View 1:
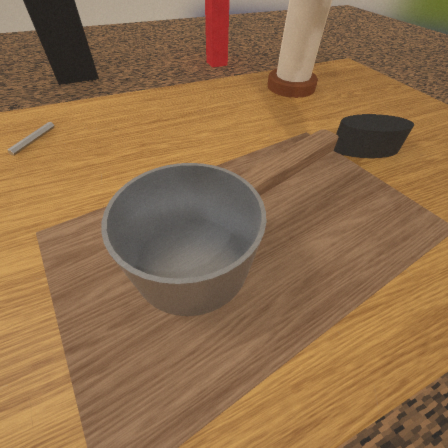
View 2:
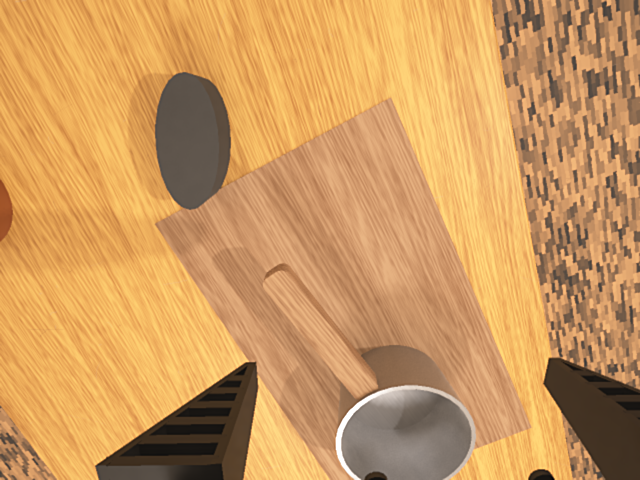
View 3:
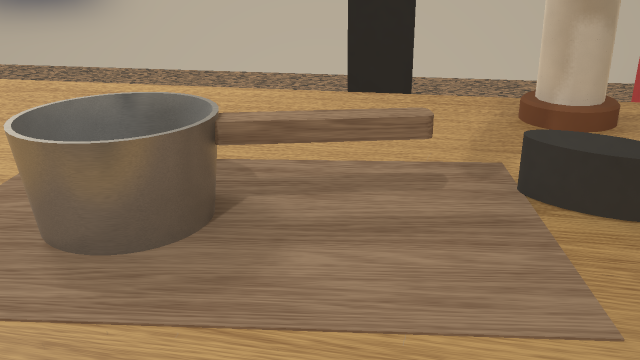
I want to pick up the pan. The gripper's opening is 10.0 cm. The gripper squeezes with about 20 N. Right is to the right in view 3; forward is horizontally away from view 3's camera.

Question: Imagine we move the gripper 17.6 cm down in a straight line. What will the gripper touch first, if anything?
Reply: Nothing
